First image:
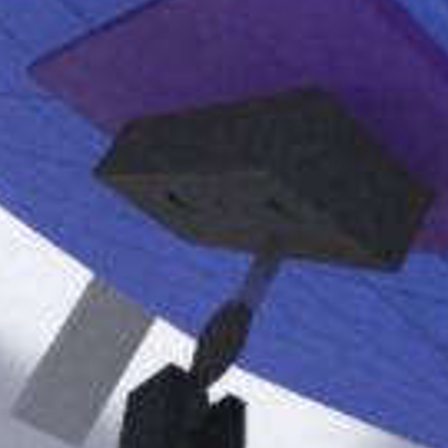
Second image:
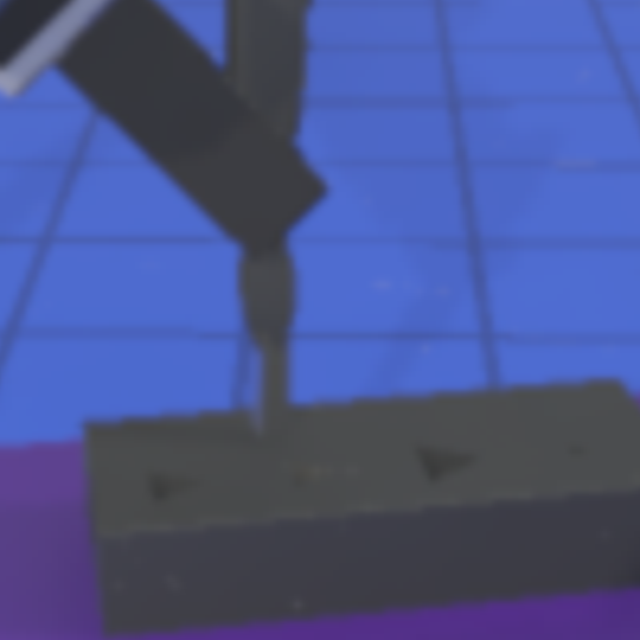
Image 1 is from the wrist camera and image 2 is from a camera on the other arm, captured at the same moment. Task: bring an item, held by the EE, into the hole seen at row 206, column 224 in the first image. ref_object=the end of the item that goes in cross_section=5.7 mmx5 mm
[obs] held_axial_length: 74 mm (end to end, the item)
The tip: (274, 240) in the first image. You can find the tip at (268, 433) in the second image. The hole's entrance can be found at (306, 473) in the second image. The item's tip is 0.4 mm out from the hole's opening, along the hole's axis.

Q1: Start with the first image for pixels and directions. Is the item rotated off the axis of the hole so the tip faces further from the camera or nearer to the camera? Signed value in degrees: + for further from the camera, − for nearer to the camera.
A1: -1
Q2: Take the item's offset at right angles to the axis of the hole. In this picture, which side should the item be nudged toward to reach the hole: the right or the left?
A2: It should be nudged toward the left.
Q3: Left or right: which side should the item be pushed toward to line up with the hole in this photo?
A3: left
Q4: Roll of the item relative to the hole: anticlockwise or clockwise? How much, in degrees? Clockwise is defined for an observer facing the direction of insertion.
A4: Unclear from this view: probably between 24° clockwise and 20° anticlockwise. I'd look again from closer, or from another side.
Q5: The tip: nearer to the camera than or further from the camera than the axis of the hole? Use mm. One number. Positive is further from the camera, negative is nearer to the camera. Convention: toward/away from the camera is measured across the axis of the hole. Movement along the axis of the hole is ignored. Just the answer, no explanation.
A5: 2.4
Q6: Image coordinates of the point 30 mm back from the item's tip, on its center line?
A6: (203, 373)
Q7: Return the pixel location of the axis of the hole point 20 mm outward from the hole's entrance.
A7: (173, 293)
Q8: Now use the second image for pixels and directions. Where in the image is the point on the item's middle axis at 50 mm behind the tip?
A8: (265, 99)
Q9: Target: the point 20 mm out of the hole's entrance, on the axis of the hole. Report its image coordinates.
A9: (307, 346)
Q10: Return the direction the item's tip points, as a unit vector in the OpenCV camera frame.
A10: [0.03, 0.87, 0.50]
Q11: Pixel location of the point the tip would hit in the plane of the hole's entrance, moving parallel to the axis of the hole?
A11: (268, 435)
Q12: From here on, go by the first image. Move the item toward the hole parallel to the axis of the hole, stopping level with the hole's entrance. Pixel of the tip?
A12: (275, 238)
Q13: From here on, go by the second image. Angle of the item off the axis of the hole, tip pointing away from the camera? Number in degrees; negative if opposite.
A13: -2
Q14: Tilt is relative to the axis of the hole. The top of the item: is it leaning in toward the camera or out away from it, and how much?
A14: Out away from the camera, 2 degrees
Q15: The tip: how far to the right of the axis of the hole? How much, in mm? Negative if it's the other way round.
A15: -5.5
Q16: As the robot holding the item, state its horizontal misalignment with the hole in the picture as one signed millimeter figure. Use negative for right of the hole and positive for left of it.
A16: +5.5 mm
